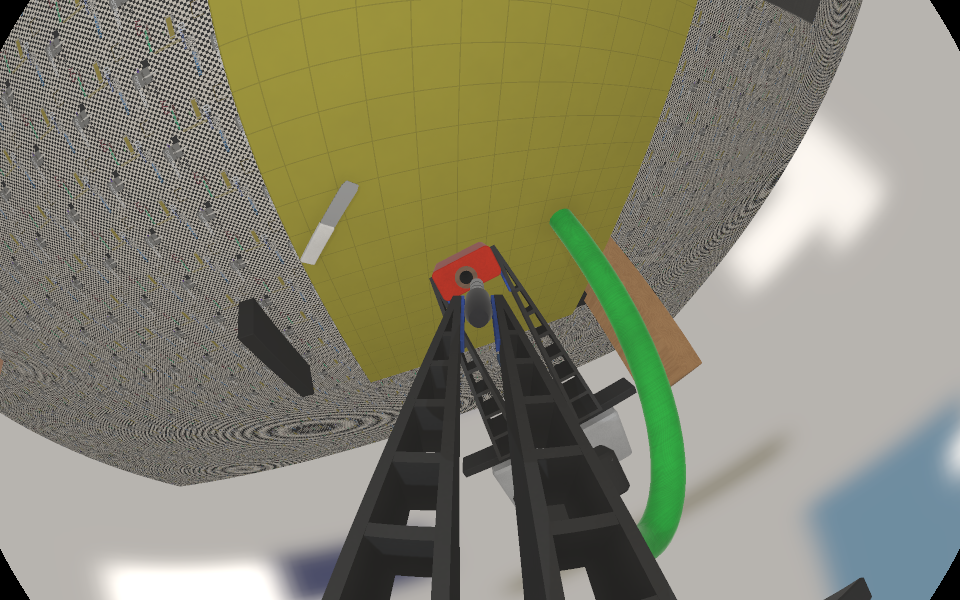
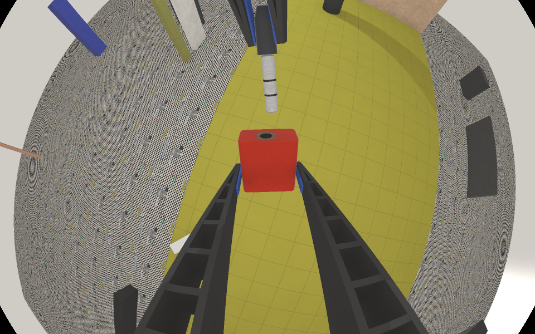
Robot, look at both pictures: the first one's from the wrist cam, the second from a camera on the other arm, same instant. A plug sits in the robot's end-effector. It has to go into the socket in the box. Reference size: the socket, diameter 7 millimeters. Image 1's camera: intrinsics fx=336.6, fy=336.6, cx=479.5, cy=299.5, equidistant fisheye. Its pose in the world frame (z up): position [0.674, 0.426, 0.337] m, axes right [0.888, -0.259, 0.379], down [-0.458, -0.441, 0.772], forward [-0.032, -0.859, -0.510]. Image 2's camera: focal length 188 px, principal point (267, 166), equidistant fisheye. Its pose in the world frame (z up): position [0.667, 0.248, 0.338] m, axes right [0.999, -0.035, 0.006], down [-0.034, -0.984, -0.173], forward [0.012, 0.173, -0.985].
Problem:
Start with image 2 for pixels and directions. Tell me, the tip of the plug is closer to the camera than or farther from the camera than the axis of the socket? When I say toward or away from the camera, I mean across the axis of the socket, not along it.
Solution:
Closer
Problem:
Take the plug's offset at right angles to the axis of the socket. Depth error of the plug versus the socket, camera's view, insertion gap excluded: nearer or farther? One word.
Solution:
nearer
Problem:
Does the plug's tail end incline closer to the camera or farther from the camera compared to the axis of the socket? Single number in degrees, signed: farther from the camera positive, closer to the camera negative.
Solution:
1
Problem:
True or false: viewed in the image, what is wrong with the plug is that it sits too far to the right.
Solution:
True
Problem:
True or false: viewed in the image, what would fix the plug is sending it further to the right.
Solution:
False
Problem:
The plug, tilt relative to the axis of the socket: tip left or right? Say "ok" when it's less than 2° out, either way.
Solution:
Right
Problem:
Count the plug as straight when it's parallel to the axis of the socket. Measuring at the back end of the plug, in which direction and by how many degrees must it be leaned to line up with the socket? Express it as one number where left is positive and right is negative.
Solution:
-4°
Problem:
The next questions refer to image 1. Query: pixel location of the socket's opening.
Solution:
(466, 277)
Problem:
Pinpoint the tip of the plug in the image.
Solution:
(476, 284)
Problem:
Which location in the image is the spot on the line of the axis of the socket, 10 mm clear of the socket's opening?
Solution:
(467, 280)
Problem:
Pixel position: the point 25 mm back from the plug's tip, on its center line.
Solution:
(477, 296)
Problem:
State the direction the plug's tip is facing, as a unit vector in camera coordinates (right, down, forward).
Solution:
[-0.02, -0.24, 0.97]
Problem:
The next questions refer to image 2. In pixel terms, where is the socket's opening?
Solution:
(266, 135)
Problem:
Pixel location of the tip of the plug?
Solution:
(272, 111)
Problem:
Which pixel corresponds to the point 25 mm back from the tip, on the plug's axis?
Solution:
(268, 64)
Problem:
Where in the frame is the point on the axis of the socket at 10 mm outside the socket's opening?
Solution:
(265, 119)
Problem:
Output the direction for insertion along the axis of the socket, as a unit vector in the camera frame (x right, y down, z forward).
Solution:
[0.02, 0.82, 0.57]
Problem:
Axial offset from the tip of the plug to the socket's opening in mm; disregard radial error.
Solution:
15.3 mm
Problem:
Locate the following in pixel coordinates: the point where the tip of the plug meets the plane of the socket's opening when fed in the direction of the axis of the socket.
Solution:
(272, 137)
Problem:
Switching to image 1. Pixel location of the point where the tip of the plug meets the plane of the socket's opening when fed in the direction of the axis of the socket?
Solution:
(474, 279)
